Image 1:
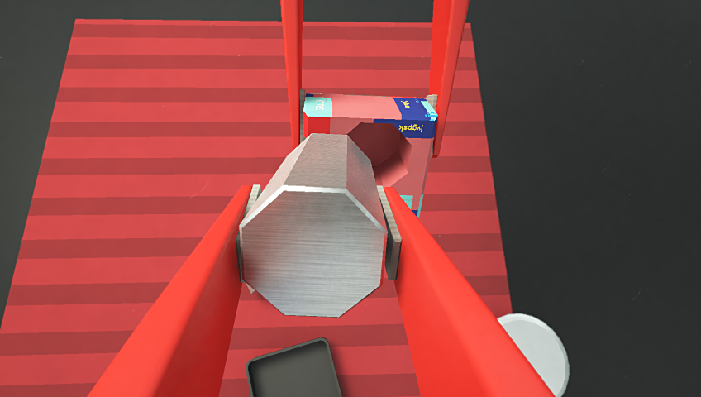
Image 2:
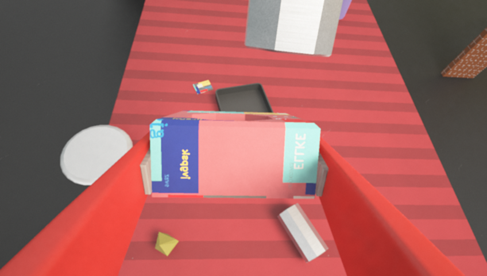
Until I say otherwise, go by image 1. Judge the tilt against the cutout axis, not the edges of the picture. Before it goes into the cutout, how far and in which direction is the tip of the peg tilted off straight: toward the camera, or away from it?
13° away from the camera

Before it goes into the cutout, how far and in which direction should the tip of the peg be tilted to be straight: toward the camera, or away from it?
13° toward the camera

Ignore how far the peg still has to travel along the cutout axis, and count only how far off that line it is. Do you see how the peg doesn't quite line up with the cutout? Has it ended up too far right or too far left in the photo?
It's ended up too far left.

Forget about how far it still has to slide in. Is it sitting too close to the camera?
Yes

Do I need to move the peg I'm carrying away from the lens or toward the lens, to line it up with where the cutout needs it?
I need to move it away from the lens.

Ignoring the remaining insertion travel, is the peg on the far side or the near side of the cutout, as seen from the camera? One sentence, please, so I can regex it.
It is on the near side.
